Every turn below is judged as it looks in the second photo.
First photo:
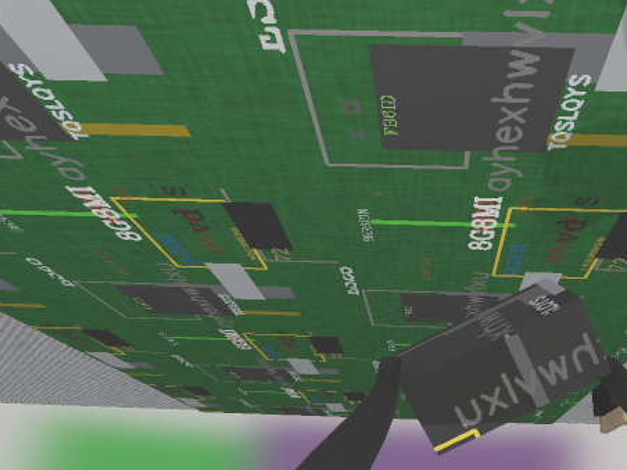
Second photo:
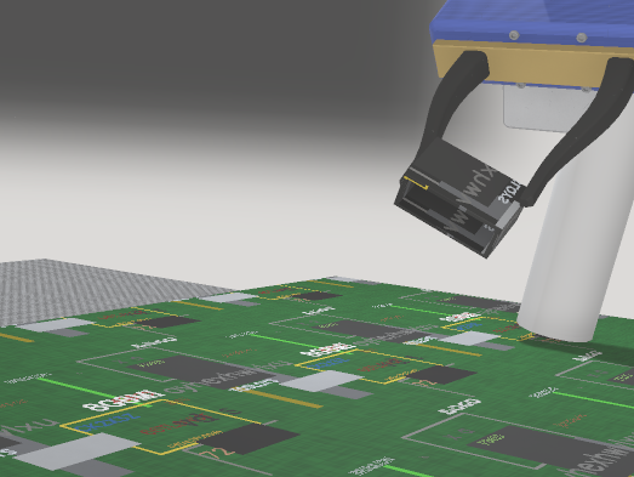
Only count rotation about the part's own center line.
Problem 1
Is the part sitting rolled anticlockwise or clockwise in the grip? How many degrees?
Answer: 26.5° clockwise
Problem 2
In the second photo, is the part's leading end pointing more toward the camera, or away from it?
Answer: toward
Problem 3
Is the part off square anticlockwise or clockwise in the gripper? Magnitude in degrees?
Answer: 26.5° clockwise
